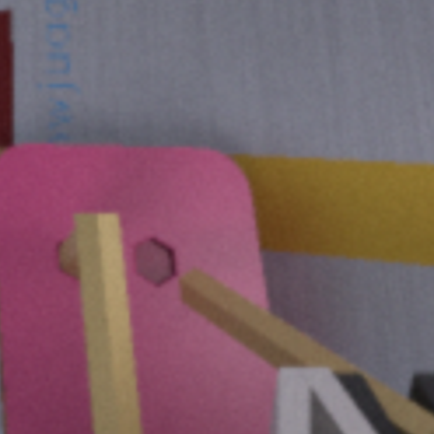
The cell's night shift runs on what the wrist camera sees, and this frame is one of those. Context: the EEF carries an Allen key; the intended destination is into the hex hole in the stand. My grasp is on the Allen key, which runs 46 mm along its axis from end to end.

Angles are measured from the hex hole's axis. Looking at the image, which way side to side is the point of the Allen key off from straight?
Left
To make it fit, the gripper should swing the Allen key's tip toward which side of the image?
Right
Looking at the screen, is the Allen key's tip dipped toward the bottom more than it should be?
No
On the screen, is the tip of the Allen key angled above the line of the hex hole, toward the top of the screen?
Yes
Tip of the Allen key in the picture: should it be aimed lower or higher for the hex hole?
lower
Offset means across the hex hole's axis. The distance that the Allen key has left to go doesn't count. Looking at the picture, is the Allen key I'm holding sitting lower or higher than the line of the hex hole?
lower
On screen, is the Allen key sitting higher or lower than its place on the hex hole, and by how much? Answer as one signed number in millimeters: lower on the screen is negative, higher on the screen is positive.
-2.9 mm
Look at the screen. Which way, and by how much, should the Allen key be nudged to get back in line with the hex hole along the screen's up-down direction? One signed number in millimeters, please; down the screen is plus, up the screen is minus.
-2.9 mm
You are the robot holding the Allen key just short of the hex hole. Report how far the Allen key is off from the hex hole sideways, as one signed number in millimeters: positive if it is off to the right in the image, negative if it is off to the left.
+2.0 mm
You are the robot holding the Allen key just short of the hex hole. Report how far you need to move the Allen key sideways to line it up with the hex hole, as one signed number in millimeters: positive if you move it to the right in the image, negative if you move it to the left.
-2.0 mm
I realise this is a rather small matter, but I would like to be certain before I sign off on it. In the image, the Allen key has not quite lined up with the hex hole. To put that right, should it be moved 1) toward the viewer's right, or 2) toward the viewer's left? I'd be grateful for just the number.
2
